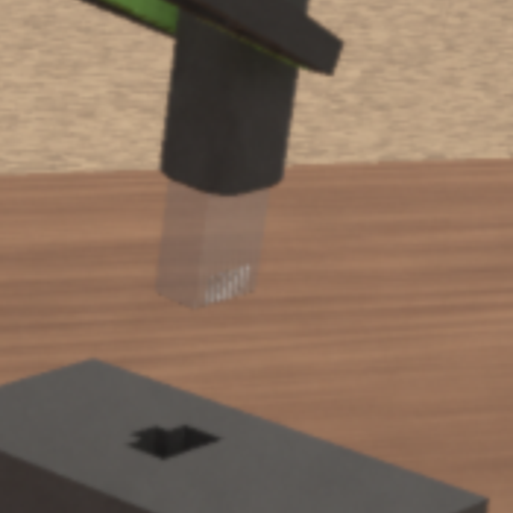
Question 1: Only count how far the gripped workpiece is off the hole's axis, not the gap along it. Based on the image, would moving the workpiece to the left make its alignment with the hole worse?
No
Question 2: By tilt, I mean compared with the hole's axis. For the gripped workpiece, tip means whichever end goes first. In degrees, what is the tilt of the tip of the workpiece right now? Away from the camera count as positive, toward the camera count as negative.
+3.9°
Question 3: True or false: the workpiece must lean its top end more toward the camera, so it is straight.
False
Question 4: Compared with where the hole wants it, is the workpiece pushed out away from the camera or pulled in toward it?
Pulled in
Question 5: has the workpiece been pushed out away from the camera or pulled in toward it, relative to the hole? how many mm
pulled in toward the camera, 2.2 mm
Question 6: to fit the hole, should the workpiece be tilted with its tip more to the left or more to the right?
right
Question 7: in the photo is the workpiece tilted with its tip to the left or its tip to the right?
left
